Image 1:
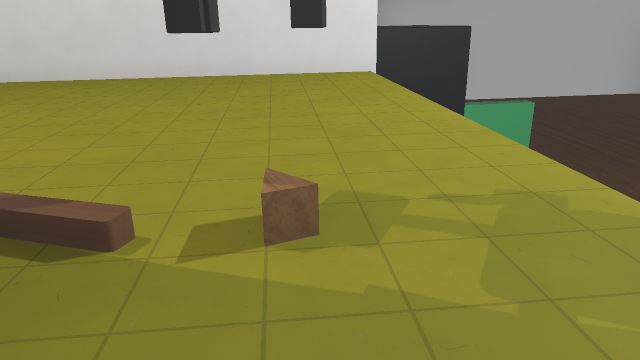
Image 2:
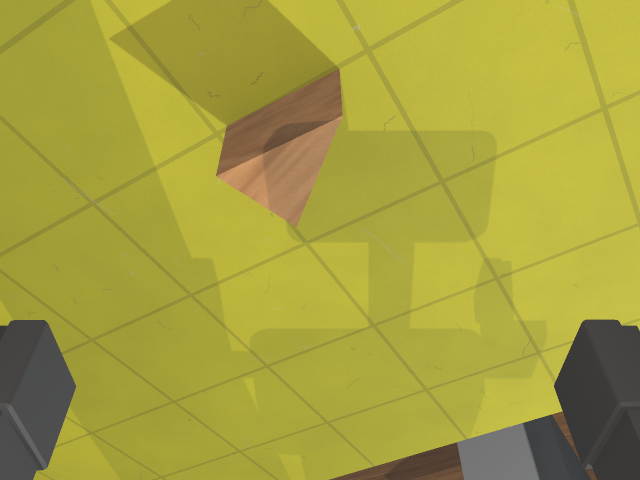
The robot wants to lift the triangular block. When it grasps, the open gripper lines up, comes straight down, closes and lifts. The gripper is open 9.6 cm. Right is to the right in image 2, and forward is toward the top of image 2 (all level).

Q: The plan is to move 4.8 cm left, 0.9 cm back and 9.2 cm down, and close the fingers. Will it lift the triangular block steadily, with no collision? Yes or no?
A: No

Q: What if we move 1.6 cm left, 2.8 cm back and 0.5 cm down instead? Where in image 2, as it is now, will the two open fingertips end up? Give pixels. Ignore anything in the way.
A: [34, 415] and [456, 414]
